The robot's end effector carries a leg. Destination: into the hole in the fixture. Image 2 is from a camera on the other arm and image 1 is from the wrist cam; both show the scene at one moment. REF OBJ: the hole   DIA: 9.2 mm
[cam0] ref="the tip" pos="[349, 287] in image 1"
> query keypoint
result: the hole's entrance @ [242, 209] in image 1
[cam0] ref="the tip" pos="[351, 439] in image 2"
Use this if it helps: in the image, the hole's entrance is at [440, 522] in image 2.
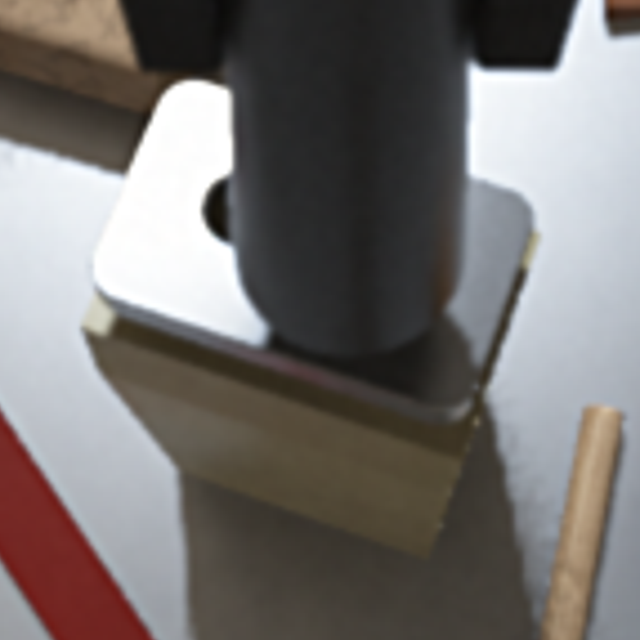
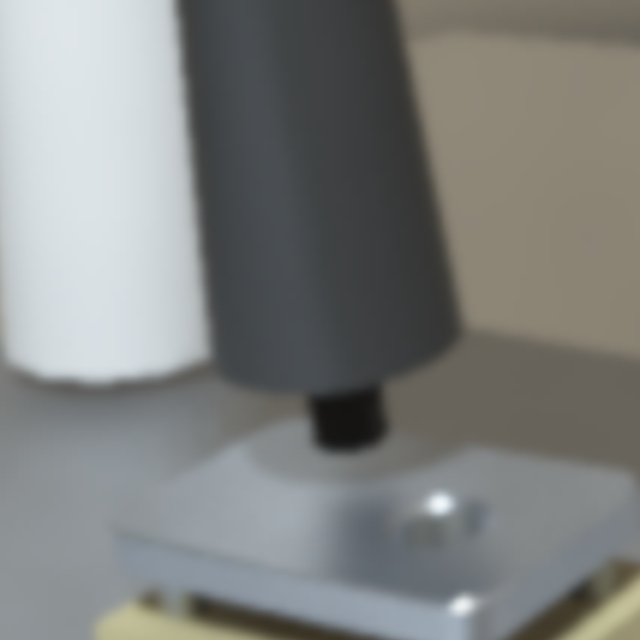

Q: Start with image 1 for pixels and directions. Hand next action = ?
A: Move the leg 12 mm to the left and 12 mm further from the camera. Then guide it straight in.
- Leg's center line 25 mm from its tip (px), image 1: [349, 183]
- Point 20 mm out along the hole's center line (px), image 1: [234, 125]
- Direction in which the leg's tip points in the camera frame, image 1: [0.00, 0.28, 0.96]
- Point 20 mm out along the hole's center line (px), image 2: [409, 332]
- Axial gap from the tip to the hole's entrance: 4 mm
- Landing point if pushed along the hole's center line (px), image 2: [356, 471]
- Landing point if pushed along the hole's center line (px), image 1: [348, 300]
